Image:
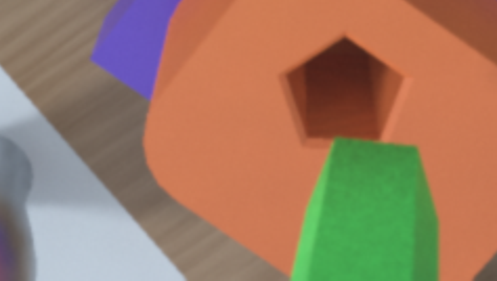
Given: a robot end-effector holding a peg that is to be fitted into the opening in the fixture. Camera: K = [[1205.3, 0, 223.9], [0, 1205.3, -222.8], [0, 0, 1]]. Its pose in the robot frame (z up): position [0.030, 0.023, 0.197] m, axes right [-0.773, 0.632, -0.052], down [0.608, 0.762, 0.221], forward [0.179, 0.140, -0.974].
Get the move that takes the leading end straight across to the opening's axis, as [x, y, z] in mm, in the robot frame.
[1.7, -1.6, 0.0]

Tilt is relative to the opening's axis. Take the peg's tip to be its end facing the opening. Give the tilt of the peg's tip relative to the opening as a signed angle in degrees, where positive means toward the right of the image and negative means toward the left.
+6°

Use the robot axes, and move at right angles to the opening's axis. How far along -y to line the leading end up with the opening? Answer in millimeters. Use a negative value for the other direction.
1.6

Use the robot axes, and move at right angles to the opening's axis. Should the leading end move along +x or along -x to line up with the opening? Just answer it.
+x

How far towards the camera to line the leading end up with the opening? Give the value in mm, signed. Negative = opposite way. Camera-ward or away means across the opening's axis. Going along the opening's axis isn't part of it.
0.5

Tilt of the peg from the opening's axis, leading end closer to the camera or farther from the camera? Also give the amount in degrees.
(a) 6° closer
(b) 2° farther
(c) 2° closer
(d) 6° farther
d

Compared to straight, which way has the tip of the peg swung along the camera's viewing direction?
Away from the camera

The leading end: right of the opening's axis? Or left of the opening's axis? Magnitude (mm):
right, 2.3 mm

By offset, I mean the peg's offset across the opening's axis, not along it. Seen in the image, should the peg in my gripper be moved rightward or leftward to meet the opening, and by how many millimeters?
Leftward, 2.3 mm
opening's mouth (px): [344, 96]
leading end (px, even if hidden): [373, 191]
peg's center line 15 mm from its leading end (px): [366, 259]
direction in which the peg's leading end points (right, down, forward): [0.17, -0.14, 0.98]
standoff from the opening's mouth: 22.4 mm
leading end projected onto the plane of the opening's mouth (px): [362, 98]
